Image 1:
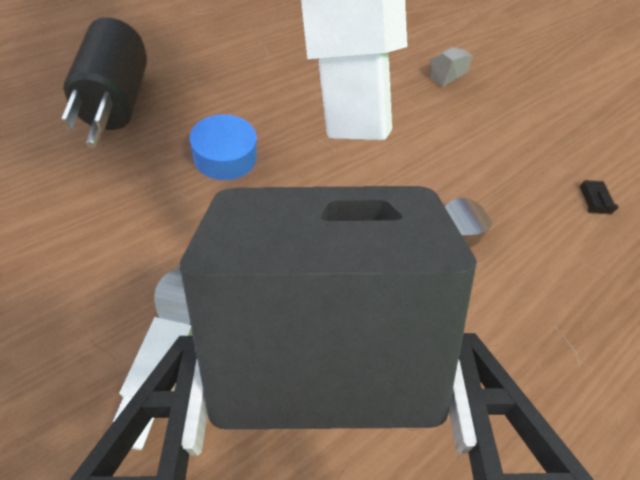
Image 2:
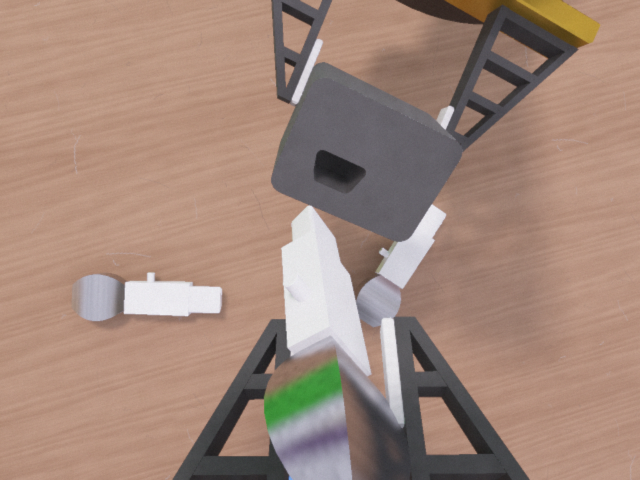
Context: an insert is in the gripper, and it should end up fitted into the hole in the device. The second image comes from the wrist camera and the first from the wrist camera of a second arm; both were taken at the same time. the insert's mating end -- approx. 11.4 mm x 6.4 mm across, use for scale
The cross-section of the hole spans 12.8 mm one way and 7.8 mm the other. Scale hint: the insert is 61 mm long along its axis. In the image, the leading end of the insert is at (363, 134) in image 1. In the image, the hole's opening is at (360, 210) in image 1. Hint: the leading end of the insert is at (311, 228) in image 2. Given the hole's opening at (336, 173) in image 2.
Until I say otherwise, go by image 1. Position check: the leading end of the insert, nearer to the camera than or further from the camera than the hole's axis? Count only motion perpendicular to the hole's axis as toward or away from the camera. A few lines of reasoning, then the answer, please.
Image 1: leading end at (363, 134), hole at (360, 210)
Image 2: leading end at (311, 228), hole at (336, 173)
Let g be the gap along the axis, d the offset away from image 1's camera, and s the offset to the right in image 1
s ≈ 0.0 mm
In image 1 it looks 13.1 mm out along the axis: 0.91 g + 0.42 d = 13.1
In image 2 it looks -7.2 mm across the axis (right is positive): -0.62 d - 0.78 s = -7.2
Solving: g = 9.0 mm, d = 11.6 mm
Final answer: further
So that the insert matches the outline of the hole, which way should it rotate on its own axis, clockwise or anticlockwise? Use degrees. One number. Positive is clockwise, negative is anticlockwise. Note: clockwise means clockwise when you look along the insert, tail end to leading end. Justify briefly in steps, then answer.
Across its leading end, its midline runs from (336, 133) to (391, 135)
Matched to the hole, that would run from (332, 137) to (393, 130)
So it's rolled about 33° clockwise
Final answer: -33
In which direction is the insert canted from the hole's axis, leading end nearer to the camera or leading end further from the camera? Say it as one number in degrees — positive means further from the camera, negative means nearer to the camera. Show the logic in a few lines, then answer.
If it were straight, the insert would be seen about 75° from end-on
It's seen about 77° from end-on
Its tail end leans 77 - 75 = 2° further from the camera, so its leading end points nearer to the camera
Final answer: -2
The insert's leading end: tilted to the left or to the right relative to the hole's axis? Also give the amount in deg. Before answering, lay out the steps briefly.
Leading end at (363, 134)
20 mm back along its center line: (352, 4)
If it were straight, that would be at (367, 3)
The difference has a component of 14.9 px to the left
At about 6.57 px/mm, that's 14.9 / 6.57 = 2.3 mm
Its tail end leans asin(2.3 / 20) = 7° that way, so its leading end points to the right
Final answer: right, 7°
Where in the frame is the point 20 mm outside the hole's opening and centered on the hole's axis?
(364, 78)
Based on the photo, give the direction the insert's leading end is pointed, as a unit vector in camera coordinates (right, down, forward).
[0.12, 0.89, 0.44]
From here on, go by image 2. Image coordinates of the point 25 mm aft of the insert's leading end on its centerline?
(322, 299)
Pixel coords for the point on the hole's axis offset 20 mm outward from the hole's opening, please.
(341, 207)
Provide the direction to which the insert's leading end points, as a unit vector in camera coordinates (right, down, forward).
[-0.09, -0.54, 0.84]
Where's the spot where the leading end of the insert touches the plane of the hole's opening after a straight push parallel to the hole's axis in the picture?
(312, 212)
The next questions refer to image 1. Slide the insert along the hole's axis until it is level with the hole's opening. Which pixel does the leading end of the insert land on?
(361, 183)
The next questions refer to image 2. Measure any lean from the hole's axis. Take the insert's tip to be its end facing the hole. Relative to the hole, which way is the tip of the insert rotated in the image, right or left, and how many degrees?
Left, 4 degrees
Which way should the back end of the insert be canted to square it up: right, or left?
It should be canted left.
